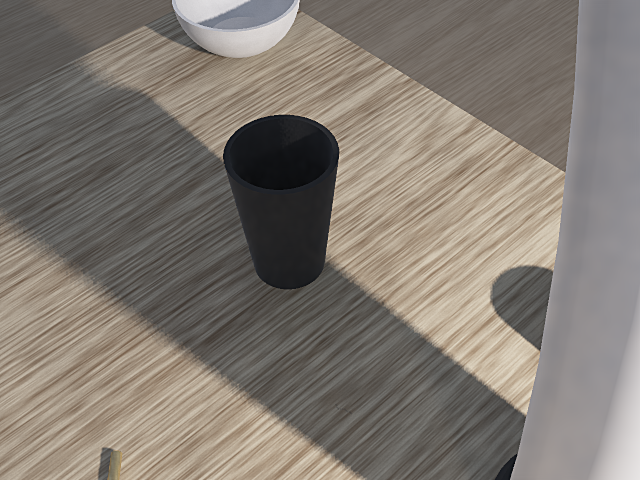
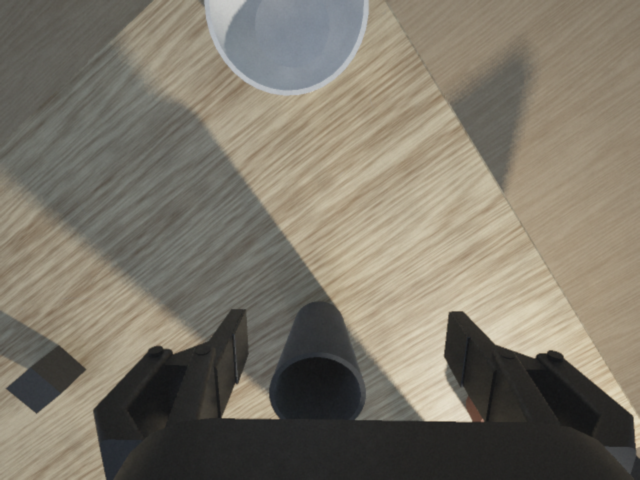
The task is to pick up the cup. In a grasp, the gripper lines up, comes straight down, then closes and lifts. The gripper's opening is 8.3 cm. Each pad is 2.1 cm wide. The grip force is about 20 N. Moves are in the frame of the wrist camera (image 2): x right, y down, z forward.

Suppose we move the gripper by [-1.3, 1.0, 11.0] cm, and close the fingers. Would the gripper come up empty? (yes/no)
yes

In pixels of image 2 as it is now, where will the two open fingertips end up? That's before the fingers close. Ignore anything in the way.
[261, 307] and [375, 308]

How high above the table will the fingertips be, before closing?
5.9 cm

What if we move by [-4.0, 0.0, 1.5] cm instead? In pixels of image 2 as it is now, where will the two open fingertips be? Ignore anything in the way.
[169, 323] and [348, 325]

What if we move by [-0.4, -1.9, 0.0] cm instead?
[238, 286] and [436, 288]
